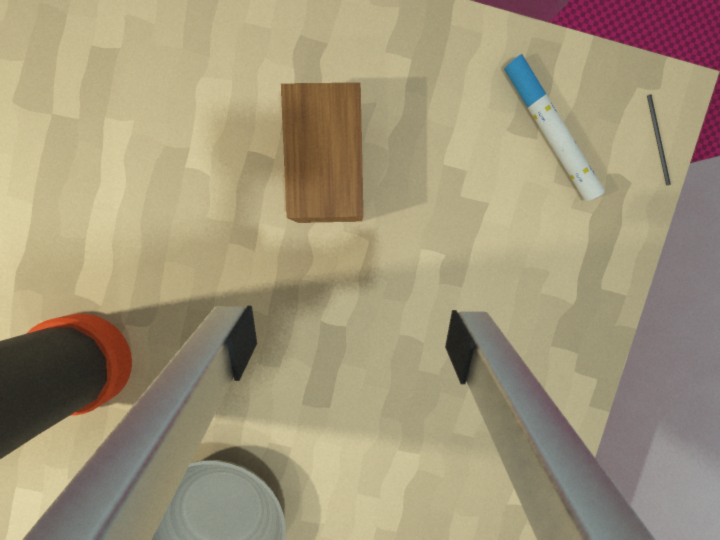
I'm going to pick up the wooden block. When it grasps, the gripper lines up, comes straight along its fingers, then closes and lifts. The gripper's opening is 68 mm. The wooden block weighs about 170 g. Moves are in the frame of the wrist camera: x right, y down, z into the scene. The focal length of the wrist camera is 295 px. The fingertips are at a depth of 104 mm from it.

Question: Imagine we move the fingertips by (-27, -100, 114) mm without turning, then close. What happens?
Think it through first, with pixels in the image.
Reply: Open fingertips: (273, 159) and (365, 162)
Their height above the table: 53 mm
Way in: clear.
Between the pads: nothing. They close 3 mm short of it.
Answer: The fingers miss it, and close on air.

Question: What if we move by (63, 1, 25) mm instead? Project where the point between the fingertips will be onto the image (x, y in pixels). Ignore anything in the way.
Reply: (497, 318)

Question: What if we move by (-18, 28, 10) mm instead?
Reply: (306, 394)
